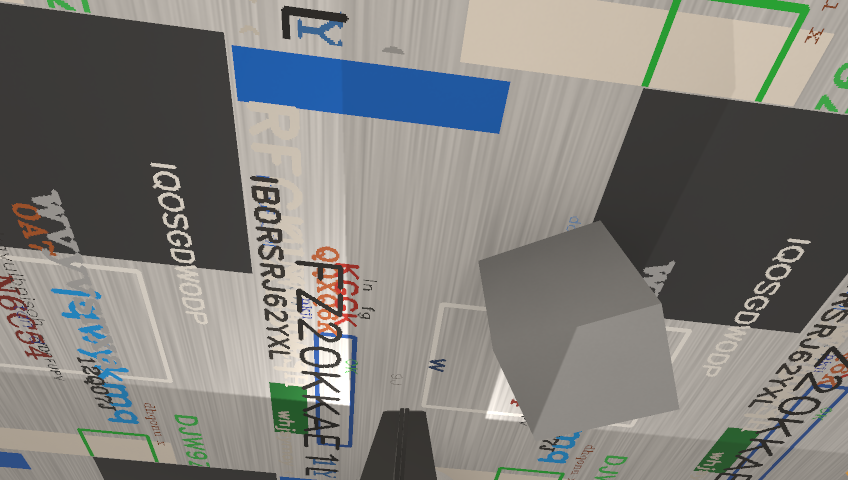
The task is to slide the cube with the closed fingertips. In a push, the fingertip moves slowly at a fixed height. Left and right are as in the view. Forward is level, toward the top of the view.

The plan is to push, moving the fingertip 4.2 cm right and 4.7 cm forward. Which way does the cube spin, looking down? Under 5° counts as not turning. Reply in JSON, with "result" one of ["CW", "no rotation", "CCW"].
{"result": "CW"}
